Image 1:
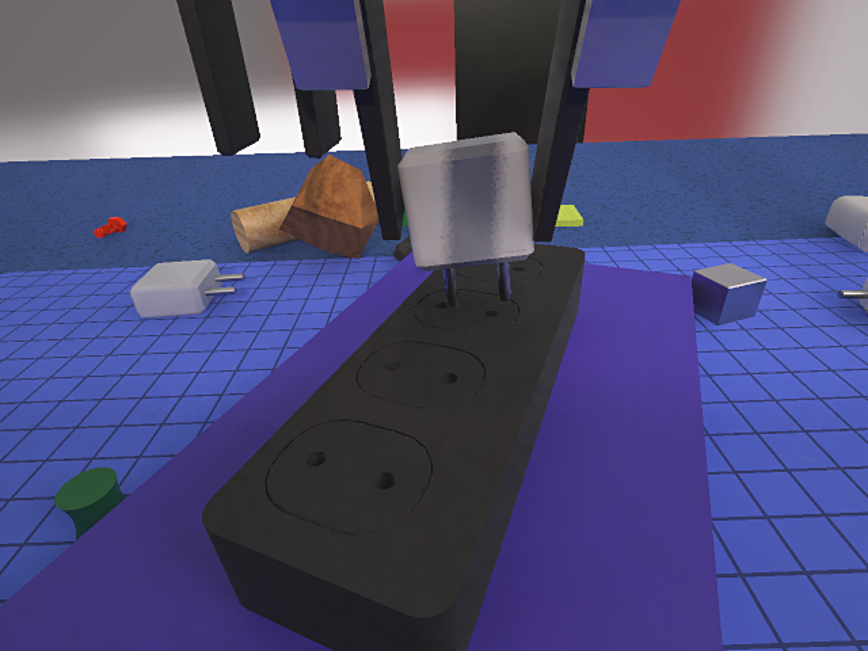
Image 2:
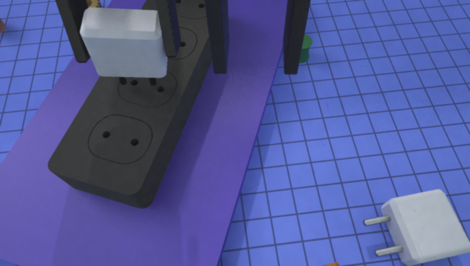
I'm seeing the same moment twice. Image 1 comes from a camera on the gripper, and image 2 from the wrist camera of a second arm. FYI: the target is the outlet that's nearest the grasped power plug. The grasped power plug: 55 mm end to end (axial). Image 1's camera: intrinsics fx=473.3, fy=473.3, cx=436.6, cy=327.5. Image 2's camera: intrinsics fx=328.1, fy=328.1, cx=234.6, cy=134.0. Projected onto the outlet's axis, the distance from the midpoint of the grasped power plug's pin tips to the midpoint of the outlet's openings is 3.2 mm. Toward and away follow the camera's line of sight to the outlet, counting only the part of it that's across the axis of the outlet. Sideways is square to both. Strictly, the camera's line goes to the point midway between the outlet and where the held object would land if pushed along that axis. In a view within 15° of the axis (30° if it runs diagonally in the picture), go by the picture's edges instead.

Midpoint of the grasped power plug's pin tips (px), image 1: [479, 302]
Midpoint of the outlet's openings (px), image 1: [466, 309]
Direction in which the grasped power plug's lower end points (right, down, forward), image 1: [0.15, 0.86, 0.49]
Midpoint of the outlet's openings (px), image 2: [147, 85]
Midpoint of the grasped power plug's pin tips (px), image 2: [138, 83]
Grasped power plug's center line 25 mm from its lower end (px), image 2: [132, 58]
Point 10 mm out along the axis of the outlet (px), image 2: [143, 76]
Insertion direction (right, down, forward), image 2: [0.01, 0.47, 0.88]
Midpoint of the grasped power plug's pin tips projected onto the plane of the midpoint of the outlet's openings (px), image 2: [139, 85]
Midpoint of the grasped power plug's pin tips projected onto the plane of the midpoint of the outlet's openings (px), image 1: [479, 309]
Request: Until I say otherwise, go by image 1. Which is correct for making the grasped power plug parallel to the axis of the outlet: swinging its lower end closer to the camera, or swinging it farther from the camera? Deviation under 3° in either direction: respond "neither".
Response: neither
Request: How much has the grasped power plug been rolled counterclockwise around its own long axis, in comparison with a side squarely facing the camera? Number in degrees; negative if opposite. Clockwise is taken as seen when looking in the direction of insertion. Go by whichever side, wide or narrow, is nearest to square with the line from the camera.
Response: -2
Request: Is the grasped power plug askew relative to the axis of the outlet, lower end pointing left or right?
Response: Right
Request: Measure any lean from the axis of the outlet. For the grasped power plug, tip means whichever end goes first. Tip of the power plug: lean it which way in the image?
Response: Left
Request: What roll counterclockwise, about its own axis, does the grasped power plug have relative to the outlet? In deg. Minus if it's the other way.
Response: 19
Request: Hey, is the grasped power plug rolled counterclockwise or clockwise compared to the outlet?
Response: Counterclockwise
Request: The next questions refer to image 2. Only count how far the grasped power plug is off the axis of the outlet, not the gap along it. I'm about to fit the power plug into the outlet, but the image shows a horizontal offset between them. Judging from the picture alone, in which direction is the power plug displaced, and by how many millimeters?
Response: Left, 4.5 mm.
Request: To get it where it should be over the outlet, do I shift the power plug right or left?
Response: right
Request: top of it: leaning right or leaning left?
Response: right
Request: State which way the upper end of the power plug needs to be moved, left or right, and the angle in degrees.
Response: Left, 5 degrees
